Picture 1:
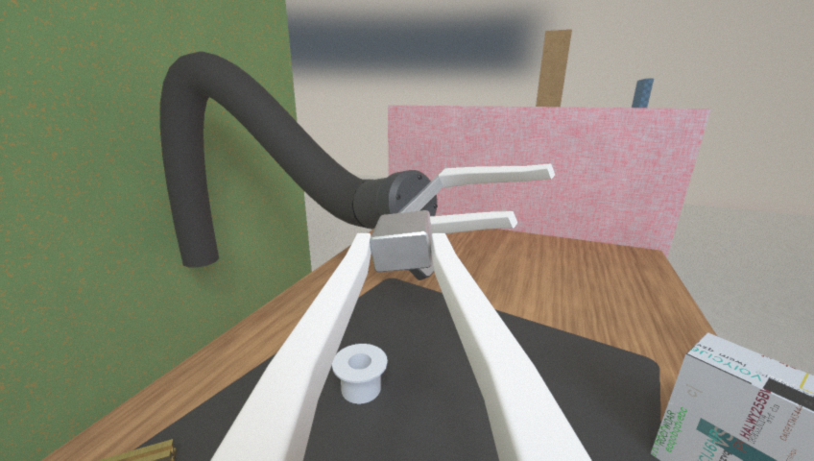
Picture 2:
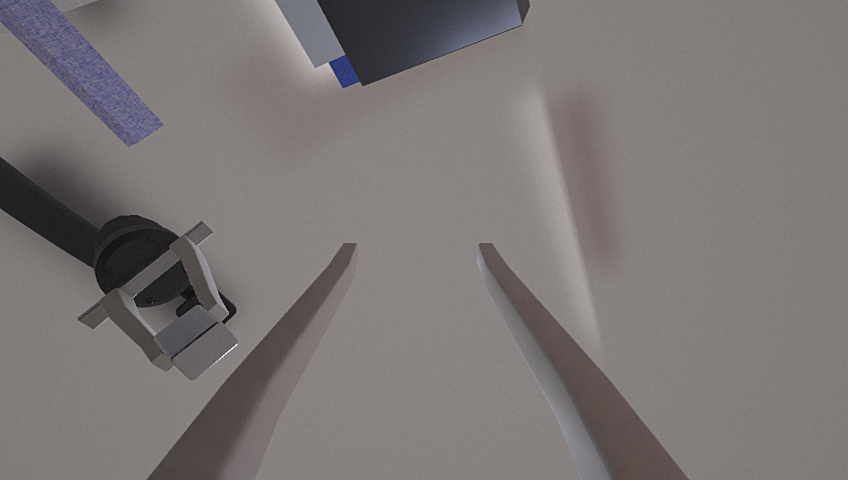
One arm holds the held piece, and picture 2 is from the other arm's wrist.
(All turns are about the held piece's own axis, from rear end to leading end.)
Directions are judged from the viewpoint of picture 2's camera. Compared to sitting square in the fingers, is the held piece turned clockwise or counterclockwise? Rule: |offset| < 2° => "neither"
Clockwise
